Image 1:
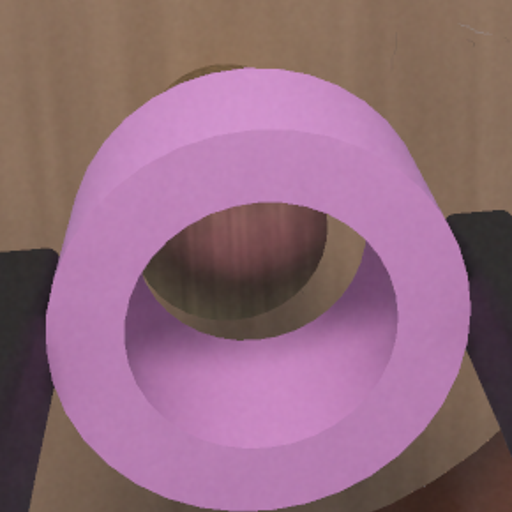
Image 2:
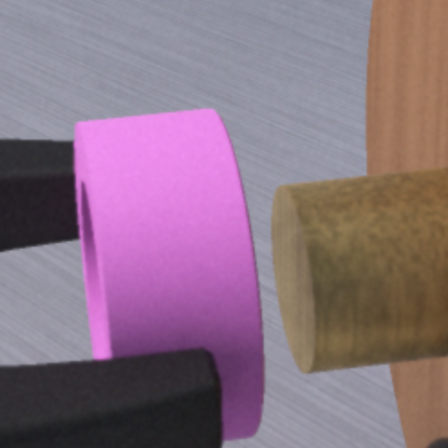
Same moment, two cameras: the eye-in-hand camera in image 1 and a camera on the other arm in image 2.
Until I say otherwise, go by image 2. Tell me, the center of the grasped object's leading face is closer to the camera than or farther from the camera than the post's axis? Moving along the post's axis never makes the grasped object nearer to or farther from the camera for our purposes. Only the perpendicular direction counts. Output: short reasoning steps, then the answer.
Image 2: leading end at (229, 269), post at (291, 278)
Image 1: leading end at (252, 237), post at (231, 233)
Let g be the gap along the axis, d the offset away from image 2's camera, and s the offset downward in image 2
s ≈ -1.7 mm
In image 2 it looks 6.6 mm out along the axis: 0.98 g + 0.19 d = 6.6
In image 1 it looks 2.1 mm across the axis (right is positive): -0.84 d + 0.55 s = 2.1
Solving: g = 7.4 mm, d = -3.6 mm
Final answer: closer
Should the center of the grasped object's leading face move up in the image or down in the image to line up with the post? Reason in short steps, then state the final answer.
Leading end at (229, 269), post at (291, 278)
Gap along the axis ≈ 7.5 mm
Pushed straight on, it lands at (296, 262)
Its miss has a component of 15.5 px up in the image
Scale that way ≈ 9.12 px/mm
Offset = 15.5 / 9.12 = 1.7 mm
Final answer: down
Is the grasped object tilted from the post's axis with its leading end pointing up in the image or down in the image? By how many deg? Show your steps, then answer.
Leading end at (229, 269)
10 mm back along its center line: (140, 280)
If it were straight, that would be at (140, 280)
The difference has a component of 0.0 px down in the image
At about 9.3 px/mm, that's 0.0 / 9.3 = 0.0 mm
Its tail end leans asin(0.0 / 10) = 0° that way
Final answer: 0°
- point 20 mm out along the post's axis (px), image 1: (239, 348)
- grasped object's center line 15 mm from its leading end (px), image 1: (263, 327)
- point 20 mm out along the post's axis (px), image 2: (116, 298)
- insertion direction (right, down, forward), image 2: [0.99, -0.10, 0.09]
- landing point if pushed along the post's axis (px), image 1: (248, 202)
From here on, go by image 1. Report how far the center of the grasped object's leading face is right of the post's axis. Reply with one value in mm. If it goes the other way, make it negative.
2.2
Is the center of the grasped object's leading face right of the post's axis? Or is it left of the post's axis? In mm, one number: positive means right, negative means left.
2.2
